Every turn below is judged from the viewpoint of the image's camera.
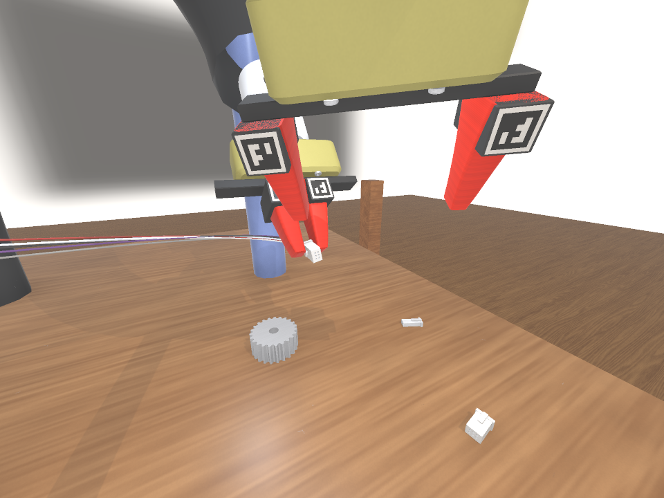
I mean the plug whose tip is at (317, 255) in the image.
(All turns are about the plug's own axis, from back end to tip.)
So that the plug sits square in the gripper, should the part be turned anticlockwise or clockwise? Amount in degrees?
clockwise, 11°
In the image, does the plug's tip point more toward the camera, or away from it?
toward
